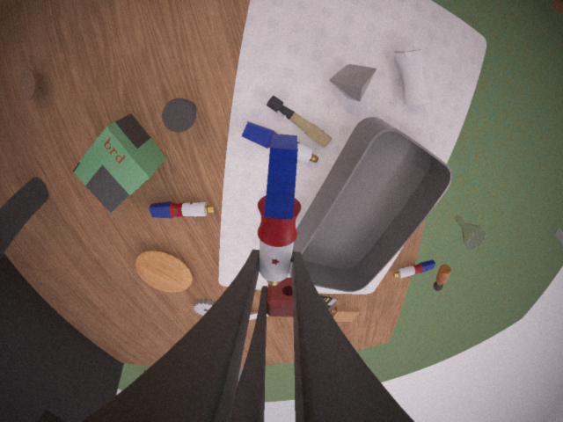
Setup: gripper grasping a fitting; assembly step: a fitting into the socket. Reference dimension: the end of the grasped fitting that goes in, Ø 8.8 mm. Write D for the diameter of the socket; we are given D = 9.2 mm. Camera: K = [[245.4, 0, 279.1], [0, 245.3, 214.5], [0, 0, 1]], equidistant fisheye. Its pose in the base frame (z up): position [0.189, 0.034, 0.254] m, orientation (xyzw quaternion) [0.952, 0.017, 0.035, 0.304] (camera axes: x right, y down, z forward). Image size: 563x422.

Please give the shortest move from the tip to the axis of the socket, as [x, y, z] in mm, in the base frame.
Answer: [11.3, -0.6, -9.4]
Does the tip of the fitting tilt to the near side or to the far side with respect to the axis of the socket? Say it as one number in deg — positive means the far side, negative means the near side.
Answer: 7
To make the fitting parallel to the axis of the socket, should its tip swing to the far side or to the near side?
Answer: Near side
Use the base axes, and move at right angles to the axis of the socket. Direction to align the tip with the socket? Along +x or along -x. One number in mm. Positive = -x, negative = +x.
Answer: -11.3
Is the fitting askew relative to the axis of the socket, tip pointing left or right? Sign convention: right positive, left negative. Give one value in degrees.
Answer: -1
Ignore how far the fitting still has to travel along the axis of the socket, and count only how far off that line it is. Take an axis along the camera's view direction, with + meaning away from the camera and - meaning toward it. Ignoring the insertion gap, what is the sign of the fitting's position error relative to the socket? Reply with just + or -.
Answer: -
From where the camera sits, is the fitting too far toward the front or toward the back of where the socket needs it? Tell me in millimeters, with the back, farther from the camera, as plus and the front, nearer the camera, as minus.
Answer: -10.8 mm
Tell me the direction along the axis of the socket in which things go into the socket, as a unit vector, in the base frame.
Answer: [0.00, -1.00, 0.06]
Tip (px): [273, 280]
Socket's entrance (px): [288, 290]
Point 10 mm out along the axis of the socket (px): [289, 280]
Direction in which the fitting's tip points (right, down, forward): [-0.06, 0.78, 0.62]
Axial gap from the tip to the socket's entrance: 20.1 mm
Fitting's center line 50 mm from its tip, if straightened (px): [277, 206]
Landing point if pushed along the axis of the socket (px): [272, 301]
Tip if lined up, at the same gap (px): [291, 269]
